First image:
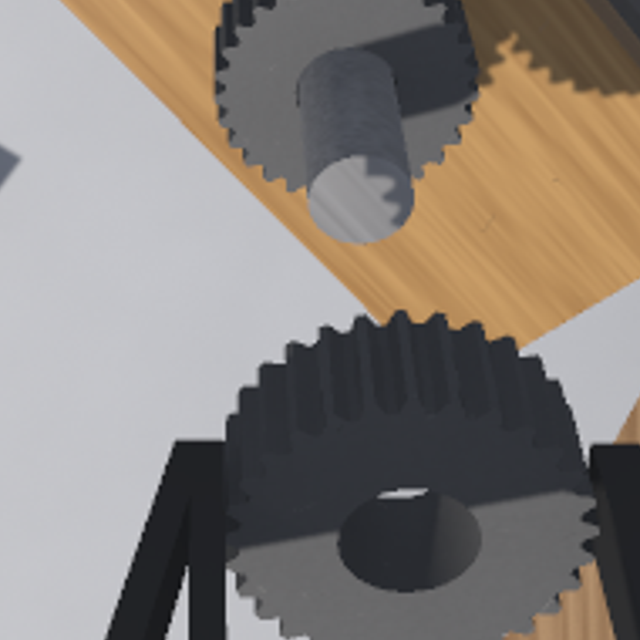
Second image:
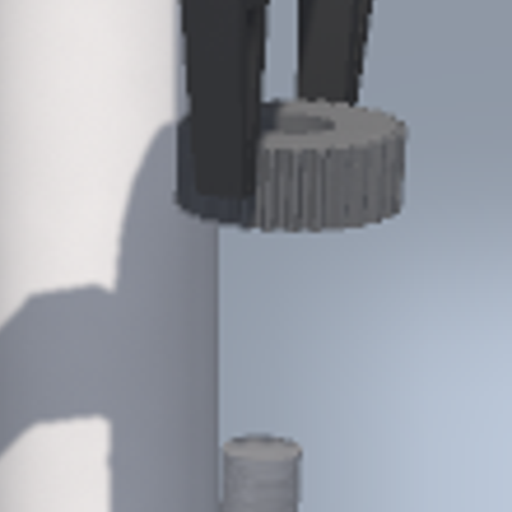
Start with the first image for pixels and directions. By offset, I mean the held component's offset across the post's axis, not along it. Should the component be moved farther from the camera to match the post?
No

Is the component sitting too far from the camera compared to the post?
Yes
